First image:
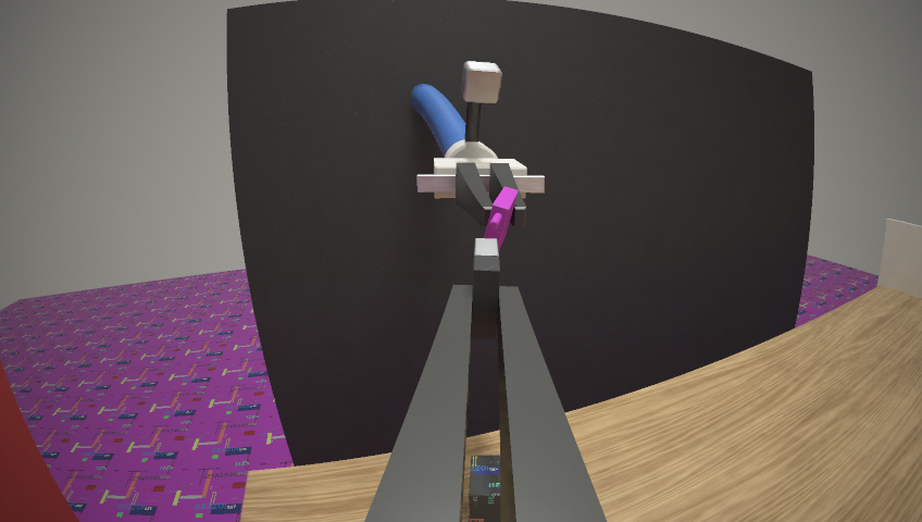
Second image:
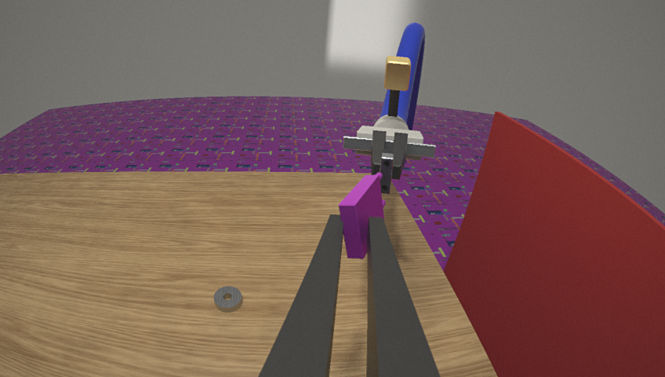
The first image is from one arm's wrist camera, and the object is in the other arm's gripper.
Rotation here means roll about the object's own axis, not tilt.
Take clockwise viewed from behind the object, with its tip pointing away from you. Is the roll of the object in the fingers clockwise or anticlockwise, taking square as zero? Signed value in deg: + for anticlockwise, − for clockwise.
12
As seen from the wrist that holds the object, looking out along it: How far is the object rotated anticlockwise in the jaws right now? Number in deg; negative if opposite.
12
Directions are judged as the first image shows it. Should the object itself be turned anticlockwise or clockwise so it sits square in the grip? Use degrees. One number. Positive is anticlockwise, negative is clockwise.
12
